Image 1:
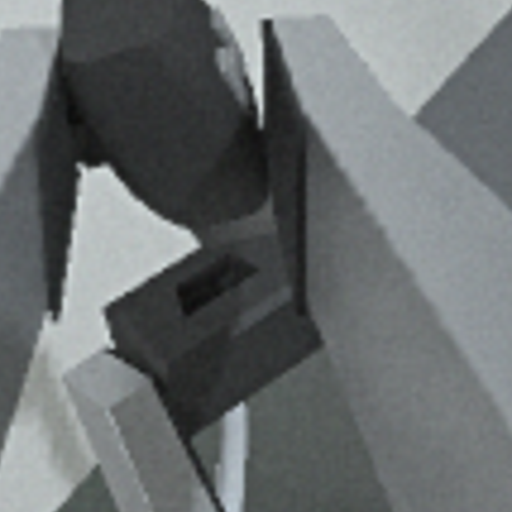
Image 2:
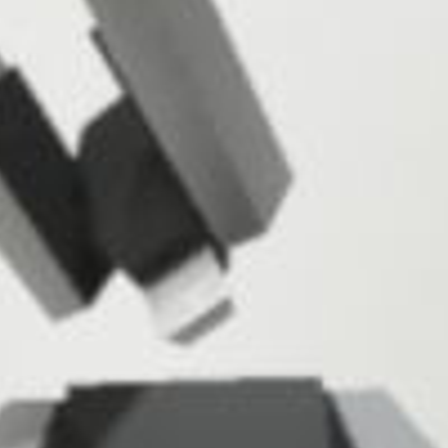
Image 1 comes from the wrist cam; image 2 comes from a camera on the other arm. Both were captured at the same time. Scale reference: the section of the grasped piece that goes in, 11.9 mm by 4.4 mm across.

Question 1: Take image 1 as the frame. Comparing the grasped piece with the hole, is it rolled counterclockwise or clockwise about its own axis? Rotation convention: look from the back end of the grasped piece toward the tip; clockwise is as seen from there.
clockwise
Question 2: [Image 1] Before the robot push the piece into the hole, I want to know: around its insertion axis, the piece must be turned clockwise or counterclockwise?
Counterclockwise
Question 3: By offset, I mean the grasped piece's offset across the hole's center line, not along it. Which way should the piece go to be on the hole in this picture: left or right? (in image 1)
left
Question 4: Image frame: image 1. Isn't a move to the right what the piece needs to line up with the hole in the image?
No
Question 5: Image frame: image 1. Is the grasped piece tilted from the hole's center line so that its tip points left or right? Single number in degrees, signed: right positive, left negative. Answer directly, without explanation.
13
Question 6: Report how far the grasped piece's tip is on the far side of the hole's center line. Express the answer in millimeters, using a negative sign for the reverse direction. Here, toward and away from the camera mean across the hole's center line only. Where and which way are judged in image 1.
-1.9
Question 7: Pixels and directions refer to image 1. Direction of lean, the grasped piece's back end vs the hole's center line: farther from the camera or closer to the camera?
closer
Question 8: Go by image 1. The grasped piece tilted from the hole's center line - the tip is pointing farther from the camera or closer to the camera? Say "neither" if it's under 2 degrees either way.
farther
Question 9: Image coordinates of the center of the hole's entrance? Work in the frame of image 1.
[212, 281]
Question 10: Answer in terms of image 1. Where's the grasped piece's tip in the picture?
[244, 225]
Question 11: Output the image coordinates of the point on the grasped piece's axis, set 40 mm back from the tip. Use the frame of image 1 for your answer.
[131, 37]
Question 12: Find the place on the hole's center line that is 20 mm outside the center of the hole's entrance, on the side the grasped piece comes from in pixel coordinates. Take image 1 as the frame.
[193, 181]
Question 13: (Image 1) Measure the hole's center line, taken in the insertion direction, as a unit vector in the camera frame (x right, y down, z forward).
[0.17, 0.77, 0.62]
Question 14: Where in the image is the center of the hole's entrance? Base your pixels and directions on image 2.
[177, 414]
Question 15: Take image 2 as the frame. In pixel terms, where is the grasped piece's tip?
[203, 324]
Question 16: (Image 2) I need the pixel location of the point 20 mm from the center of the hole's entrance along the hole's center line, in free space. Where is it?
[175, 308]
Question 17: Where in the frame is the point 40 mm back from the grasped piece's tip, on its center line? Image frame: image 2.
[130, 150]
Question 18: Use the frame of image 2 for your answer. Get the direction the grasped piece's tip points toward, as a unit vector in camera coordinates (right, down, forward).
[0.26, 0.75, -0.61]
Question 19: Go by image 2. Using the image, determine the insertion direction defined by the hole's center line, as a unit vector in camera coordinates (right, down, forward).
[0.00, 0.77, -0.64]
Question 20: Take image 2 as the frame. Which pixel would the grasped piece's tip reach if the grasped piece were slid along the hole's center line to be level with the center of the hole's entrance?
[205, 392]
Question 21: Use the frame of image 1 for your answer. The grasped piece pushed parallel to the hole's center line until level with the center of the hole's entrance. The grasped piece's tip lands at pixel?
[253, 285]
